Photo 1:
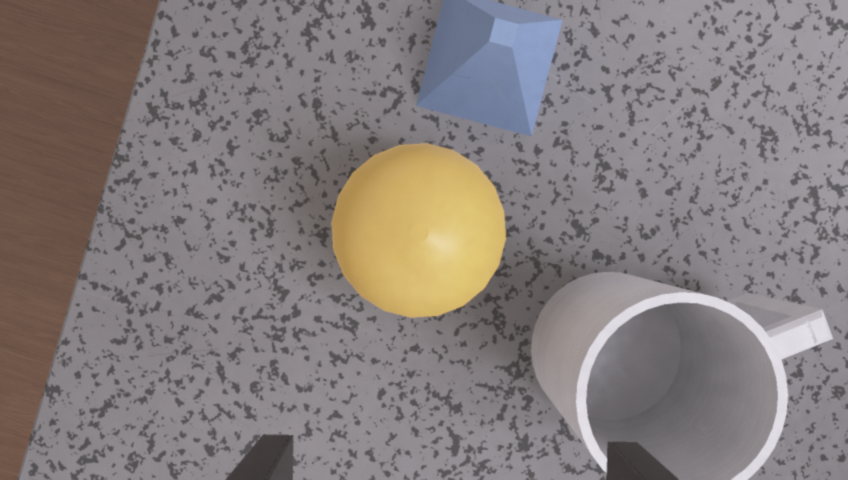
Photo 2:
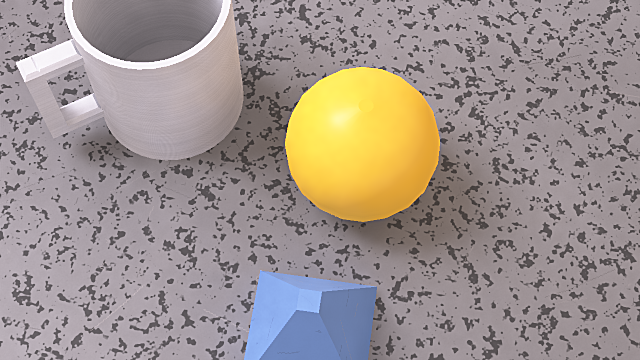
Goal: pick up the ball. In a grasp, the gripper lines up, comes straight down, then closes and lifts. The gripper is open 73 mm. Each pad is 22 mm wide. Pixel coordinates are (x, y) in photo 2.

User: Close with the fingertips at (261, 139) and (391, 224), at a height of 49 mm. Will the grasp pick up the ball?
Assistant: No
